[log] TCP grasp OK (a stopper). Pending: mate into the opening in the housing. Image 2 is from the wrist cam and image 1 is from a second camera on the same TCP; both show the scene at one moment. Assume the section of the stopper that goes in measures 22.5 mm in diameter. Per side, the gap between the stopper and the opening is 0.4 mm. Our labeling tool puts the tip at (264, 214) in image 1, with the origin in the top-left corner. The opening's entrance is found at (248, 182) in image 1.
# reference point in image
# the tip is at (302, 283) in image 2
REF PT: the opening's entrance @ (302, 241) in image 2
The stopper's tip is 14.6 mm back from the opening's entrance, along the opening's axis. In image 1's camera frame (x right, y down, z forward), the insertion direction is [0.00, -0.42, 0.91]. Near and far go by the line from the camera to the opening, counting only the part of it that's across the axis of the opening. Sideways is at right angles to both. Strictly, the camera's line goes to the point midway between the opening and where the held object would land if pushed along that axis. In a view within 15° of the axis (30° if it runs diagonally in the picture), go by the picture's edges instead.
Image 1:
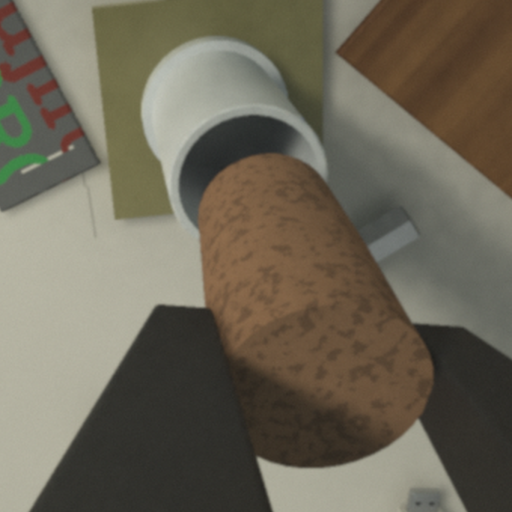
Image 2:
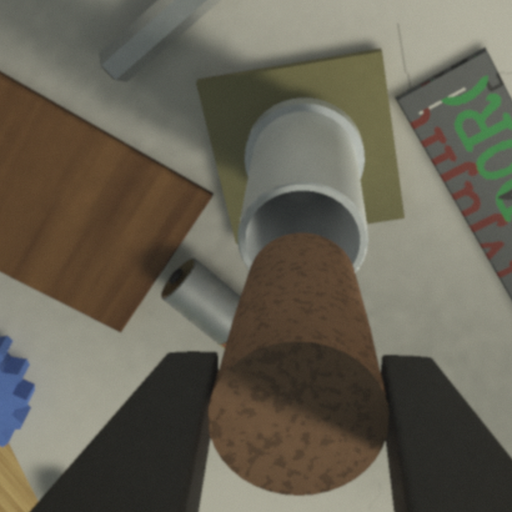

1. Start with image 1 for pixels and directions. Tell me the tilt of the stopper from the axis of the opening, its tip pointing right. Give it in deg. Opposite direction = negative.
4
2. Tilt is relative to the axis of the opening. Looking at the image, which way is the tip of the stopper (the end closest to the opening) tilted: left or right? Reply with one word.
right
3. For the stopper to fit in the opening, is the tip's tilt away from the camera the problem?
No
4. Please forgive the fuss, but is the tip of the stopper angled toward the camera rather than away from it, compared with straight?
Yes
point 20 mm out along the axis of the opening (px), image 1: (270, 230)
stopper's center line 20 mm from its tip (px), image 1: (289, 288)
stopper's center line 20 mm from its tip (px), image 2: (300, 339)
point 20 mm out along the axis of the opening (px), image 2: (301, 298)
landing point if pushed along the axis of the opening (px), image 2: (302, 243)
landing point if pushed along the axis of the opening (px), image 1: (248, 180)
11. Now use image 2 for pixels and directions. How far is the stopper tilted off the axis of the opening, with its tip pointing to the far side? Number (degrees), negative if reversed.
7
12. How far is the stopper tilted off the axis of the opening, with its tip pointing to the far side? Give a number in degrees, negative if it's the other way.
7
